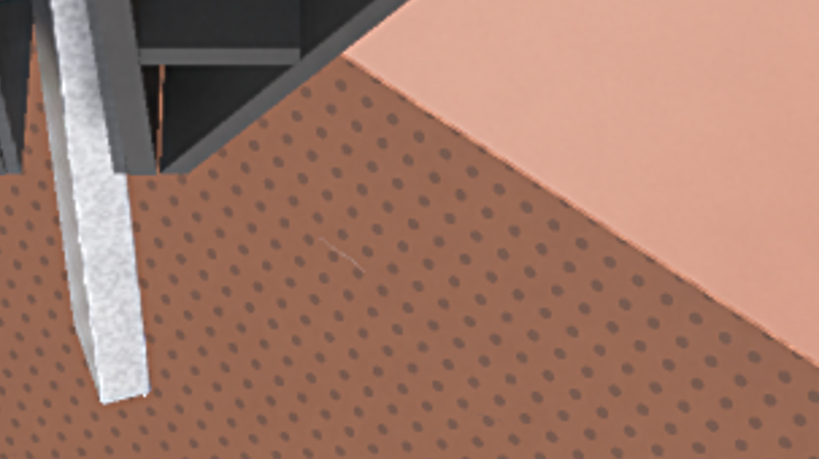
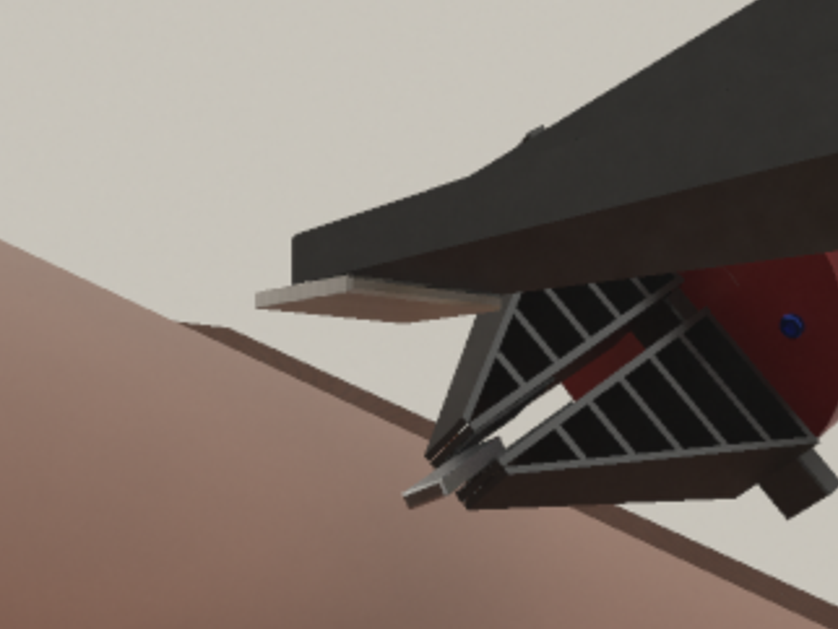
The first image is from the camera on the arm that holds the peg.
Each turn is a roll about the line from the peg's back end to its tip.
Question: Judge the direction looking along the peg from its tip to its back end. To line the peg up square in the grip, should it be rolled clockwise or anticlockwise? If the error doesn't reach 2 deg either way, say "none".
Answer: Anticlockwise

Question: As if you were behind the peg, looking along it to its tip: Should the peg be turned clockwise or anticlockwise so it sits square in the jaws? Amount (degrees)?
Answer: Clockwise, 18 deg

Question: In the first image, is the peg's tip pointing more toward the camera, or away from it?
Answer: Away
